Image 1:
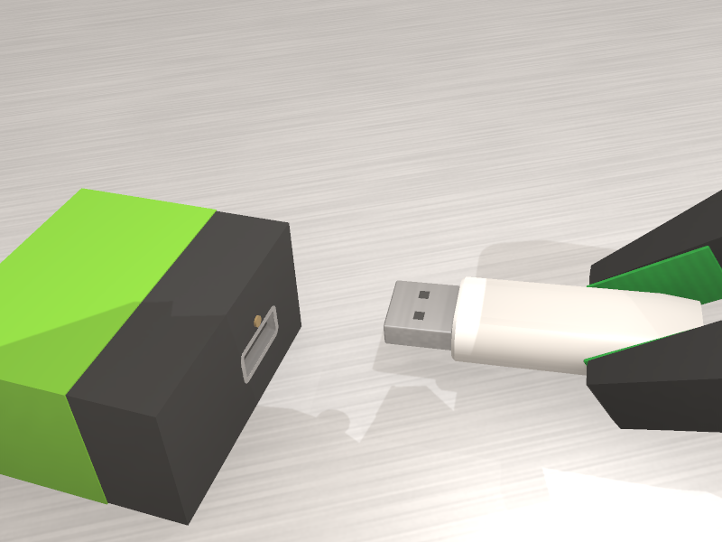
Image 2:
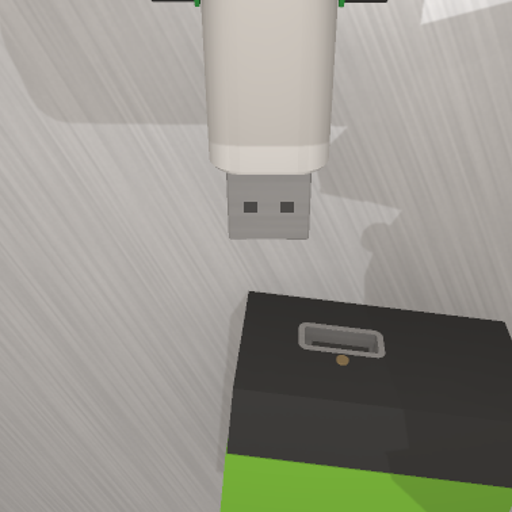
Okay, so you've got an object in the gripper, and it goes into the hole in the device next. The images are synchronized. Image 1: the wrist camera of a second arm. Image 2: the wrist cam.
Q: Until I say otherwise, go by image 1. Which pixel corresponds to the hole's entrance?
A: (260, 343)
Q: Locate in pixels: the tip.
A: (390, 311)
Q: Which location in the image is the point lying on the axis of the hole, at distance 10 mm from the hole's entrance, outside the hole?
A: (314, 354)
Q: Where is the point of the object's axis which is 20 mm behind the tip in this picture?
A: (503, 322)
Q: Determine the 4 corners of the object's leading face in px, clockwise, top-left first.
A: (396, 279), (397, 297), (384, 344), (382, 326)
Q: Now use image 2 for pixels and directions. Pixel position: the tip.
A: (268, 232)
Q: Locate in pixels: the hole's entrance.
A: (341, 339)
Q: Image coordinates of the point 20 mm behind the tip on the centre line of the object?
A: (269, 107)
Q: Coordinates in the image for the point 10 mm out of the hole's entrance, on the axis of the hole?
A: (351, 291)
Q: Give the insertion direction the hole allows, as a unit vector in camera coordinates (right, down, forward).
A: [-0.10, 0.85, 0.51]
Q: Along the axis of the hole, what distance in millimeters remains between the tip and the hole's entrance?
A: 19.2 mm
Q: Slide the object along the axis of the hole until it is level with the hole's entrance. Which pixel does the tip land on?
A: (257, 329)
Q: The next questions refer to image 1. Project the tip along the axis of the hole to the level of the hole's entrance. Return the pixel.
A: (291, 292)
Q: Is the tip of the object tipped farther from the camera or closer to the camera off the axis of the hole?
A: closer
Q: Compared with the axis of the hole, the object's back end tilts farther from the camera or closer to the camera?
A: farther
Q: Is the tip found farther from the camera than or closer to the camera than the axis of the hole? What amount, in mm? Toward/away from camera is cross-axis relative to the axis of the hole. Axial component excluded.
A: 10.1 mm farther
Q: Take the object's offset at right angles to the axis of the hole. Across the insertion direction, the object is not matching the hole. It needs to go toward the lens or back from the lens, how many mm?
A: Toward the lens, 10.1 mm.
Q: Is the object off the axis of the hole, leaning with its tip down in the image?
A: yes
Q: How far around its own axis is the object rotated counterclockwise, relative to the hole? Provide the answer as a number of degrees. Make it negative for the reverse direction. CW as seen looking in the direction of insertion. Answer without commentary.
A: 4
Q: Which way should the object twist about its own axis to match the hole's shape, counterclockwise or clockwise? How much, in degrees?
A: 4 degrees clockwise
